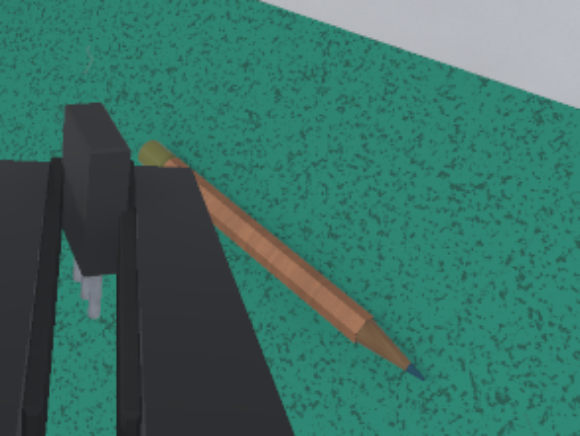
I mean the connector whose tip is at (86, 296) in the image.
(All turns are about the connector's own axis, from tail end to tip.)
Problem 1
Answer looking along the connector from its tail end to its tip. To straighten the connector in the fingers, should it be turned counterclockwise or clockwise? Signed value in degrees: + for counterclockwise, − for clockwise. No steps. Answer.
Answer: -16
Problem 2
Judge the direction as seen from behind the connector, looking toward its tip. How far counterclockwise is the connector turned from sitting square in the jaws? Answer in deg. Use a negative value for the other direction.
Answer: 16
